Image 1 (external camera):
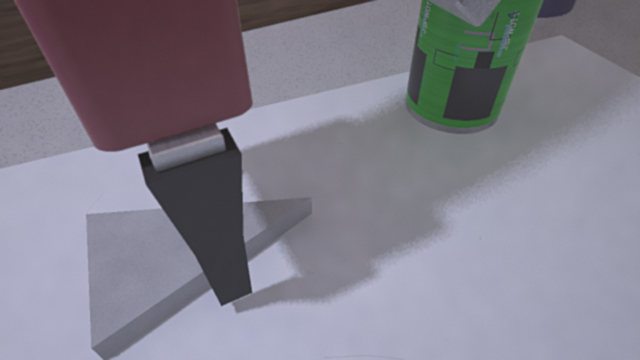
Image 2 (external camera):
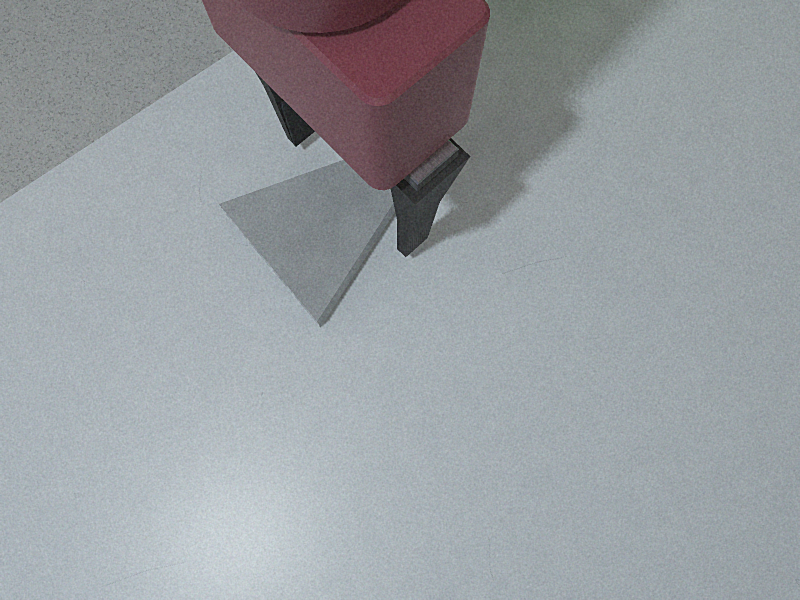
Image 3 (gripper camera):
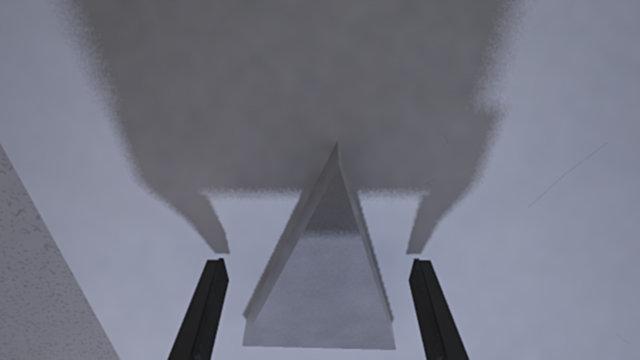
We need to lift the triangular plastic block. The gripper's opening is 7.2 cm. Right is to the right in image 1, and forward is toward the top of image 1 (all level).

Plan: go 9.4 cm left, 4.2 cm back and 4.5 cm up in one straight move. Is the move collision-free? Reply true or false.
true
